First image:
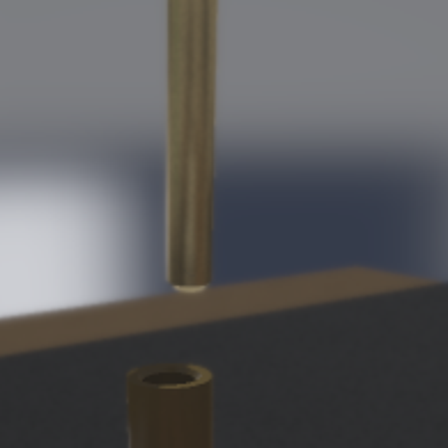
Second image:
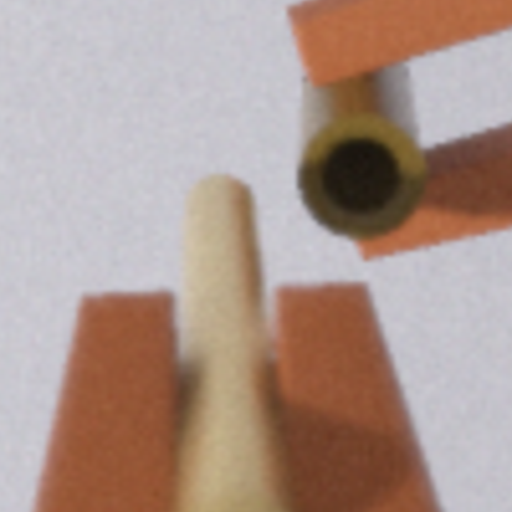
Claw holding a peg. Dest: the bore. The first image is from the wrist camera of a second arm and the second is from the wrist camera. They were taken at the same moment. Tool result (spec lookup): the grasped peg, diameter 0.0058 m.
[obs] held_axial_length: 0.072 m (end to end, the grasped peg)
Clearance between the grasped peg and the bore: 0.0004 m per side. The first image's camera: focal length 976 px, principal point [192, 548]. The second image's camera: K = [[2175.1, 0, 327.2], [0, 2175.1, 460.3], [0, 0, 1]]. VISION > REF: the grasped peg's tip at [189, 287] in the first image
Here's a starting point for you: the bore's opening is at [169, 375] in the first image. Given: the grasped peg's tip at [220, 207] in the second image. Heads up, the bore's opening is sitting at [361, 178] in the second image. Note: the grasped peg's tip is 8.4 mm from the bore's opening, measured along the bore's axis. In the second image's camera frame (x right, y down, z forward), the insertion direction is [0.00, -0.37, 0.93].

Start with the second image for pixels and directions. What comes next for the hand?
Swing the peg's tail end 3.4 deg to the left, pivoting on its tip. Shift the peg 11.3 mm to the right. Then push it straight in.
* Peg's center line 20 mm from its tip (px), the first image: [191, 122]
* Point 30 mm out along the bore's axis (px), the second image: [367, 286]
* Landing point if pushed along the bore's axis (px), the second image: [224, 180]
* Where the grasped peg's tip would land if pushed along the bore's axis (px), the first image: [189, 351]
